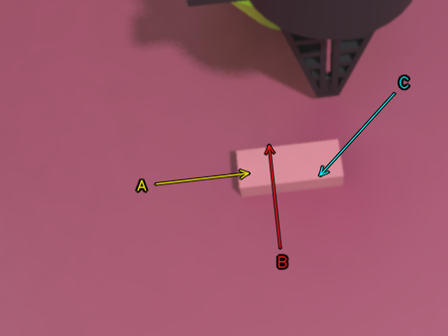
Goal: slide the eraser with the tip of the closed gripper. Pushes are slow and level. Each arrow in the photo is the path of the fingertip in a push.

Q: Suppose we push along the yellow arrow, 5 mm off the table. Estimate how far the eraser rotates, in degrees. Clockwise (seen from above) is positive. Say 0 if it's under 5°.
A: 0
